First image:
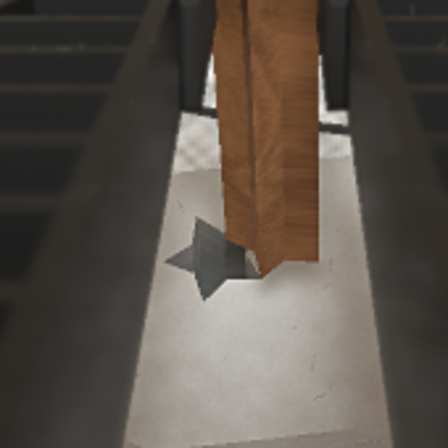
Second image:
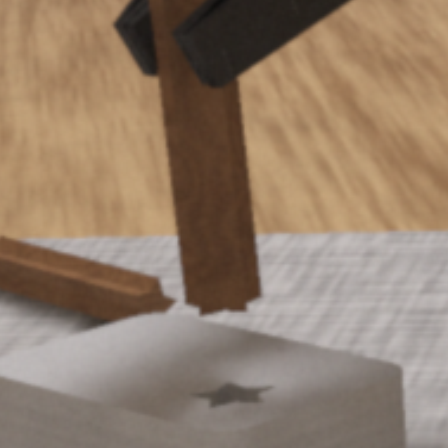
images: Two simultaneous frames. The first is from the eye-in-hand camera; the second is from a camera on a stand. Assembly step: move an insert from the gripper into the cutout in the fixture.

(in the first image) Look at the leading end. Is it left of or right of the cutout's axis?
right
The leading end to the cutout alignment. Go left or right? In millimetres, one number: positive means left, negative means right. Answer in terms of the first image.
8.8
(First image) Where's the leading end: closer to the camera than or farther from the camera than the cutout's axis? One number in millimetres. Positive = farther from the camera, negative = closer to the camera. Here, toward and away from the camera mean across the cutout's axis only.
-6.2
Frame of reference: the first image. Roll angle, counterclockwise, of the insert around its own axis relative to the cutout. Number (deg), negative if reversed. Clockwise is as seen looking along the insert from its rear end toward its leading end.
-6
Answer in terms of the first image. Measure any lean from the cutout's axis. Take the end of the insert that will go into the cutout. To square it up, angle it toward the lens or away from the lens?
Away from the lens
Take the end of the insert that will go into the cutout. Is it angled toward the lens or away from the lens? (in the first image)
Toward the lens
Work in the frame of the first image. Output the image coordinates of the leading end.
(276, 238)
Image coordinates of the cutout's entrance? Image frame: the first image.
(216, 256)
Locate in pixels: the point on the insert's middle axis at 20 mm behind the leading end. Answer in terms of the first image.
(273, 140)
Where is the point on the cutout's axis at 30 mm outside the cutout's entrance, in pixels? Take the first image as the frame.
(206, 126)
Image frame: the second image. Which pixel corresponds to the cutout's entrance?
(233, 394)
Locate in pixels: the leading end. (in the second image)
(223, 304)
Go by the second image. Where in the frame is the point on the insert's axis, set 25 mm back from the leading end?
(207, 161)
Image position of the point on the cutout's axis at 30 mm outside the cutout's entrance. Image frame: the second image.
(219, 220)
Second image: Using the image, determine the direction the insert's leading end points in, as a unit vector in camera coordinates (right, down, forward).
[0.10, 0.92, 0.38]
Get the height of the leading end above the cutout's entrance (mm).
12.8
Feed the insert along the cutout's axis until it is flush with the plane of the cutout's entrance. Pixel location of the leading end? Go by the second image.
(229, 376)
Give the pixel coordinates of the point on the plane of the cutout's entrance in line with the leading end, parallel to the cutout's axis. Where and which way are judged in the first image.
(277, 289)
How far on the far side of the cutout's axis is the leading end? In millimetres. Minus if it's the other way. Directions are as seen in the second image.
10.7
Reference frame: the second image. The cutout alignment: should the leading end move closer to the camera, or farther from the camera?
closer
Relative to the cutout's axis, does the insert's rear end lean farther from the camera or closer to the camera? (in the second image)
closer
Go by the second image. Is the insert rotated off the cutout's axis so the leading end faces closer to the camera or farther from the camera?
farther
